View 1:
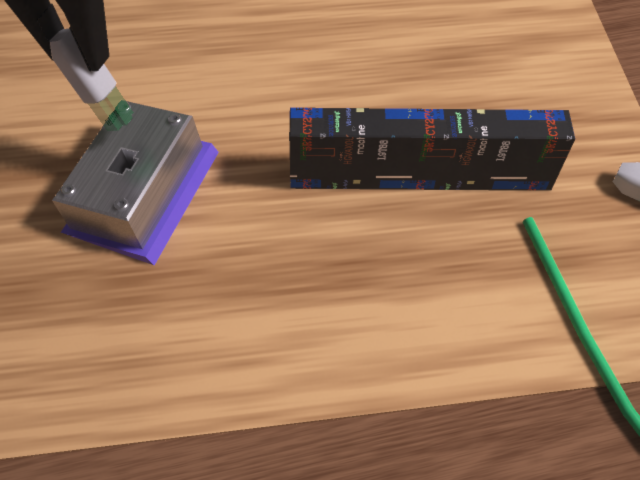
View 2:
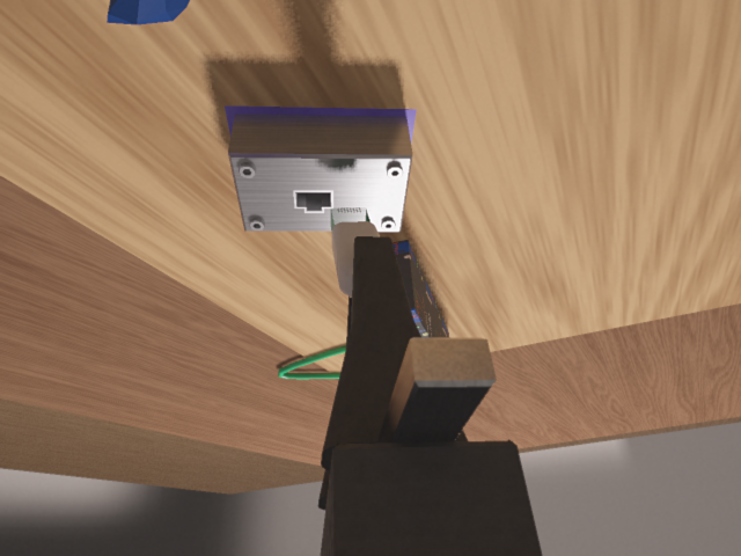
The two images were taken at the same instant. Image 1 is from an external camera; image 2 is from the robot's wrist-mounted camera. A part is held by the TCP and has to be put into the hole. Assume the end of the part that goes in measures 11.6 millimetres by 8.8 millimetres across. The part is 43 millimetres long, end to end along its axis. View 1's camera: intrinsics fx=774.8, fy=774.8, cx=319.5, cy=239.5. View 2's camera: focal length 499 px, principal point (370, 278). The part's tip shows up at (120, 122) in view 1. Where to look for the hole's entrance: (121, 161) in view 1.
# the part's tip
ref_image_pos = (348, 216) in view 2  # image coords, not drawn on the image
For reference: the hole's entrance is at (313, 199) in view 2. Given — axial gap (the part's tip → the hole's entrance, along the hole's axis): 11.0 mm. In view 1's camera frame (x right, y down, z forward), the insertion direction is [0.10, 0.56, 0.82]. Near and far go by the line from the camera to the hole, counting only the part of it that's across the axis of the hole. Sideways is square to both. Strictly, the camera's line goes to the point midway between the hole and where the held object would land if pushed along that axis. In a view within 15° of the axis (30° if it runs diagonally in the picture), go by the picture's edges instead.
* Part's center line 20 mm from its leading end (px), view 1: (93, 83)
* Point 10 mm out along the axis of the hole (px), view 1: (114, 145)
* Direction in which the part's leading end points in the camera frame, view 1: [0.37, 0.68, 0.63]
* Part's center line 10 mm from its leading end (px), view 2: (351, 230)
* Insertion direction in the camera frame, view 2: [-0.05, -0.80, 0.60]
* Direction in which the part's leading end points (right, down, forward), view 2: [-0.16, -0.54, 0.82]
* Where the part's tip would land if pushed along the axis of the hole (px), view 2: (347, 193)
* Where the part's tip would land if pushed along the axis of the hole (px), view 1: (128, 139)

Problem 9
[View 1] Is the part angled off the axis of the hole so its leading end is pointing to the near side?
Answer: Yes

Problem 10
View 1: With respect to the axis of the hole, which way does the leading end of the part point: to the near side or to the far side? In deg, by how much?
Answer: 18° to the near side

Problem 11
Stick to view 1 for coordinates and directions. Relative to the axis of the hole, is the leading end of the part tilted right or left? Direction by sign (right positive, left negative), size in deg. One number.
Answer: 9

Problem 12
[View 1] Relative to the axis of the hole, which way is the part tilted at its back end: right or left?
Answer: Left

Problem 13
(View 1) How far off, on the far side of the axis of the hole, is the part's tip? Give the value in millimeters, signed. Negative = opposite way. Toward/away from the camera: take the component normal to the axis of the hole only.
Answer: 10.2

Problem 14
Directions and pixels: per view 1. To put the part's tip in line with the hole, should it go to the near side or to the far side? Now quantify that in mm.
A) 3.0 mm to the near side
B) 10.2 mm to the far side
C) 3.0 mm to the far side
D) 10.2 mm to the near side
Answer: D
